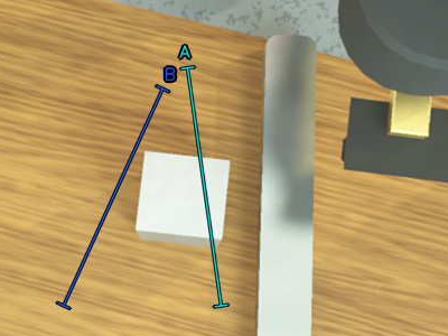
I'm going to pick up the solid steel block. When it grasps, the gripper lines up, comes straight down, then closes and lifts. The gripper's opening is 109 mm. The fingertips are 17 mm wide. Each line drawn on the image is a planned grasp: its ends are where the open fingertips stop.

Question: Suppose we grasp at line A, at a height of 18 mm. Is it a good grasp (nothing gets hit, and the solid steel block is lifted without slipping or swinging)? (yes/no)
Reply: yes
